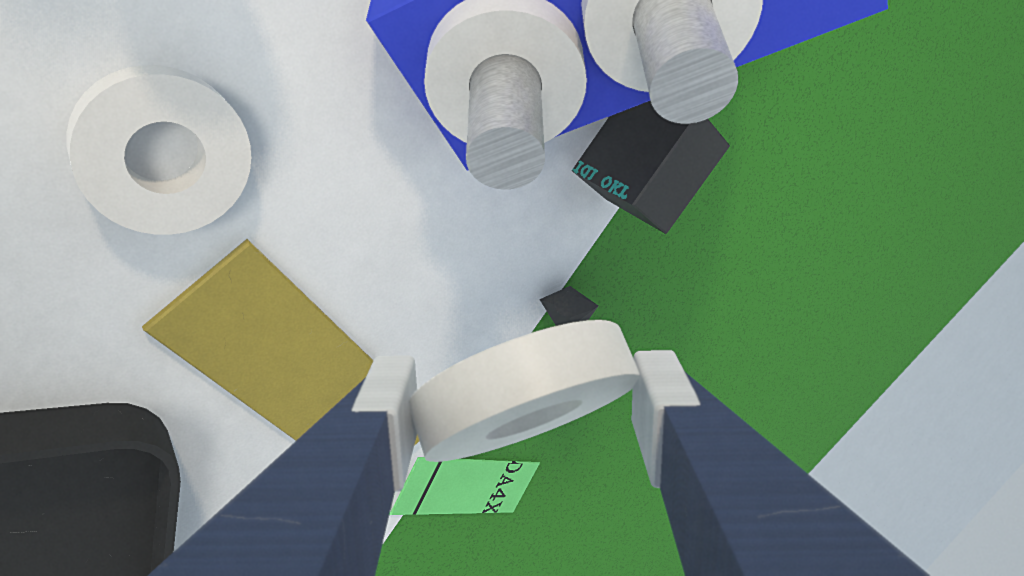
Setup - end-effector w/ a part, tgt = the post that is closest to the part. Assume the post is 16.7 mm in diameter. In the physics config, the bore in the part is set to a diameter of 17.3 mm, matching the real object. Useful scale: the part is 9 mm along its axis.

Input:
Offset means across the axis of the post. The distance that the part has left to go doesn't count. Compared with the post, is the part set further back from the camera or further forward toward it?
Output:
Further back
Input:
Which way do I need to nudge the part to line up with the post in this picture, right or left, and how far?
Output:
Left, 1.6 mm
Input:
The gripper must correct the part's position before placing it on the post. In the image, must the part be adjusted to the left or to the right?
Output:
To the left
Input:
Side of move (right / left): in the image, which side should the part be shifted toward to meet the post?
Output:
Left
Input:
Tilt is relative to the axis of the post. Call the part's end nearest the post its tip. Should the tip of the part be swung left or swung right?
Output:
It should be swung right.
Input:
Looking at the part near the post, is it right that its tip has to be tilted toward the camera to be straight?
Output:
No
